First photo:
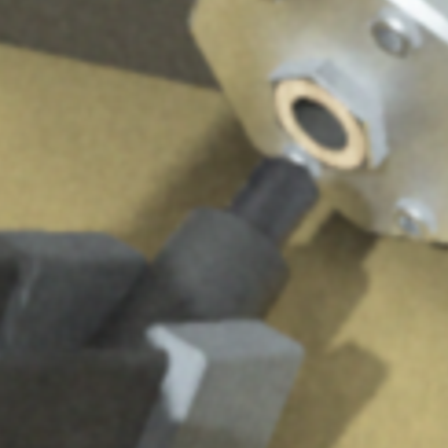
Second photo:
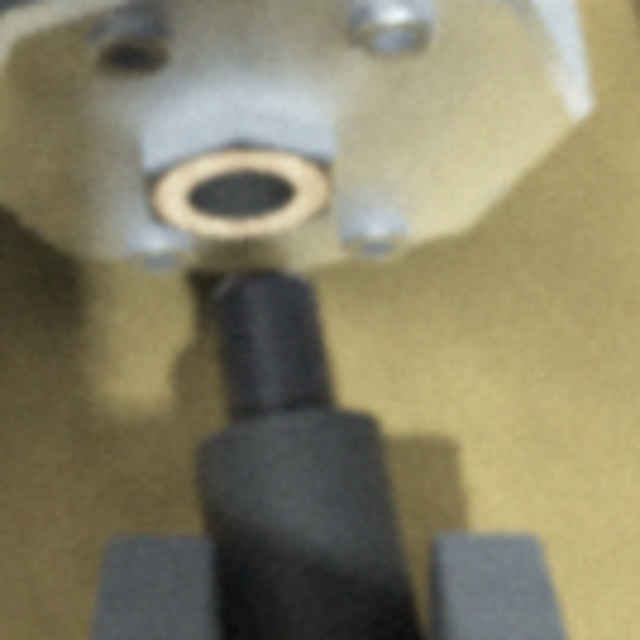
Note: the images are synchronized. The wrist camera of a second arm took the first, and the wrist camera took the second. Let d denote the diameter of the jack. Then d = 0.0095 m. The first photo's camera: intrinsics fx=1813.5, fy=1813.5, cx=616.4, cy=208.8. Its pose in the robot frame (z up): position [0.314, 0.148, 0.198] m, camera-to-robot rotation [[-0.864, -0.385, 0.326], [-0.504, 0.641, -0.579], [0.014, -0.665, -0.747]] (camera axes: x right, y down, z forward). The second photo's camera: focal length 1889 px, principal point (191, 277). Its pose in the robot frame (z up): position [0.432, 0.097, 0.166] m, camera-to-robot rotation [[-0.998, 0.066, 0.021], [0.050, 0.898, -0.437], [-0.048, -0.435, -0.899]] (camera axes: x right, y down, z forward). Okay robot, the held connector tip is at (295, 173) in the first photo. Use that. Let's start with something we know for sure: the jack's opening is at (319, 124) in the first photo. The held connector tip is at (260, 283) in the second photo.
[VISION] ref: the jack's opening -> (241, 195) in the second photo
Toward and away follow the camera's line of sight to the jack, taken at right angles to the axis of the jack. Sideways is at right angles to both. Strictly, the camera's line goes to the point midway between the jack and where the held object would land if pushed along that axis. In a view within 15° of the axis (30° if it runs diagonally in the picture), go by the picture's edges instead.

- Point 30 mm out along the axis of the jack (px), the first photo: (173, 274)
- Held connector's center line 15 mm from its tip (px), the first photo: (233, 256)
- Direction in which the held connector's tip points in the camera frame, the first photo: [0.42, -0.71, 0.57]
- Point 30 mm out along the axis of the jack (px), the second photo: (265, 537)
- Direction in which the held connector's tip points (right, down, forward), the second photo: [-0.14, -0.91, 0.39]
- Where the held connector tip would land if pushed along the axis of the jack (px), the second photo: (254, 208)
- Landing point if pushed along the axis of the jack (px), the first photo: (328, 139)

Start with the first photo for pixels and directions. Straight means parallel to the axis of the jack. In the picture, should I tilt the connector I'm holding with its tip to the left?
No

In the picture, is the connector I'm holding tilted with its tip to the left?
Yes

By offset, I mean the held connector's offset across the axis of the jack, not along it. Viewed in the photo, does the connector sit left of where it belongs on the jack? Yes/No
No

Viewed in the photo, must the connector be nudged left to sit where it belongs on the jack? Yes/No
Yes

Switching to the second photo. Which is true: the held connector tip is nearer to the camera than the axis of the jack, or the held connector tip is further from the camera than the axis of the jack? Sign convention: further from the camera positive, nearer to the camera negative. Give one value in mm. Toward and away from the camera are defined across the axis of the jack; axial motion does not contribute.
2.4

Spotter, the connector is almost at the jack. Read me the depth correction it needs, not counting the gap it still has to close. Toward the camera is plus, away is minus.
+2.4 mm
